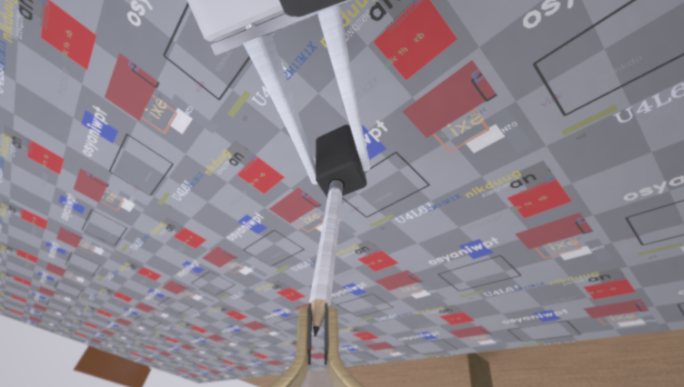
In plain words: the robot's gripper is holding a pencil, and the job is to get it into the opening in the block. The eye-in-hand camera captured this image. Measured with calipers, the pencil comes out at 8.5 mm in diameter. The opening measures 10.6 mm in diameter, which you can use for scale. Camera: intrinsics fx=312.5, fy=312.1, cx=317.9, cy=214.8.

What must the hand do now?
Tilt the pencil's rear end 6 degrees to the right and 9 degrees further from the camera, pivoting on its leading end. Move the pencil 1 mm further from the camera. Then guide it straight in.

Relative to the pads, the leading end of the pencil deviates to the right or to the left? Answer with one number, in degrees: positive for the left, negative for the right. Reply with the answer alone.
-6

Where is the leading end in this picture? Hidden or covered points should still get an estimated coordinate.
(336, 185)

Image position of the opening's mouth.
(336, 185)

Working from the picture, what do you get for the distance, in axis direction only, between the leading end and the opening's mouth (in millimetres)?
1

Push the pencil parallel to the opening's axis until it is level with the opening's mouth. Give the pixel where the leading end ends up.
(336, 183)
